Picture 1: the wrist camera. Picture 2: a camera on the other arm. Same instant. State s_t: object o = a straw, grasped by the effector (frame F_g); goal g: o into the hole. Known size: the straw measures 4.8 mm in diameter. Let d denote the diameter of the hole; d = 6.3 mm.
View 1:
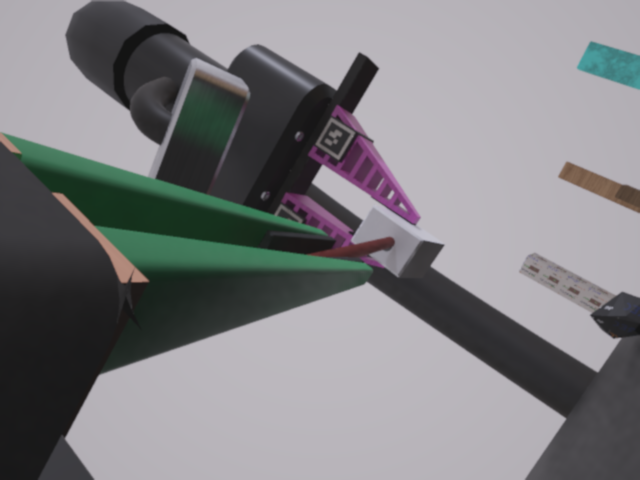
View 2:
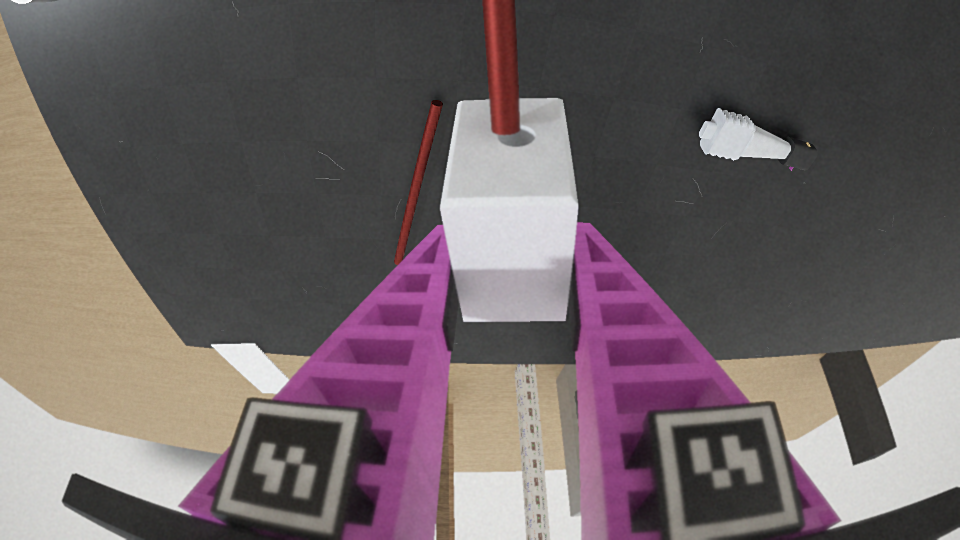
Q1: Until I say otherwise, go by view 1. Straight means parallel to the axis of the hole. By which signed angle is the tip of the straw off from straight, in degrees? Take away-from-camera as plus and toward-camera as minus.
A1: +11°

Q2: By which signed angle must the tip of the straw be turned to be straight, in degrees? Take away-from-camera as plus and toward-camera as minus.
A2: -11°

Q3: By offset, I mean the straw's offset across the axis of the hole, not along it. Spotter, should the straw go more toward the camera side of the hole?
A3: No

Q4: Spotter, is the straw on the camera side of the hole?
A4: Yes

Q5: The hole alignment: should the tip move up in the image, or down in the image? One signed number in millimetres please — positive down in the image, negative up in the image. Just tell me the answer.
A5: 1

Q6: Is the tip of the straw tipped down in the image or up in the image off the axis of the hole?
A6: up
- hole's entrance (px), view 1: (386, 244)
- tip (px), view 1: (389, 242)
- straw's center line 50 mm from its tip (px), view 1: (358, 250)
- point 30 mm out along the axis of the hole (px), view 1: (356, 239)
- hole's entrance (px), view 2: (516, 135)
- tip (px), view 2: (505, 129)
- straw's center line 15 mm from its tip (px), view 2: (501, 42)
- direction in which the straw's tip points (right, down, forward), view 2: [0.07, 0.77, 0.63]
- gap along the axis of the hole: 1 mm
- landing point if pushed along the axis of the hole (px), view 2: (505, 132)
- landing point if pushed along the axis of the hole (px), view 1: (390, 242)

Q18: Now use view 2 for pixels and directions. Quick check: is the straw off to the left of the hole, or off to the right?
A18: It's off to the left.

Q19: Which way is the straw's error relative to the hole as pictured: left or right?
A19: Left

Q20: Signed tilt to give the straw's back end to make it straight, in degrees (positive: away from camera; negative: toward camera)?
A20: -13°

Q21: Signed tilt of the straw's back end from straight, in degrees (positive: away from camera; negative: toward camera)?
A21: +13°
